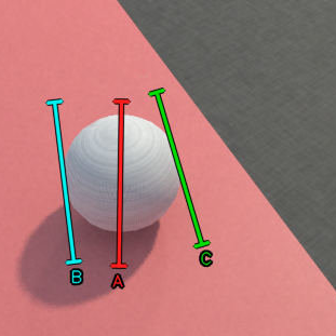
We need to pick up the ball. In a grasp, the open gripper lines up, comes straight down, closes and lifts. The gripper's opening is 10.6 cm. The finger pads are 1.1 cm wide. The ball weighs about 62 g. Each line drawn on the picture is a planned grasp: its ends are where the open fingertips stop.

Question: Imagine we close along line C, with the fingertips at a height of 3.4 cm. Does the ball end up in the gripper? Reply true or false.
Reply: false
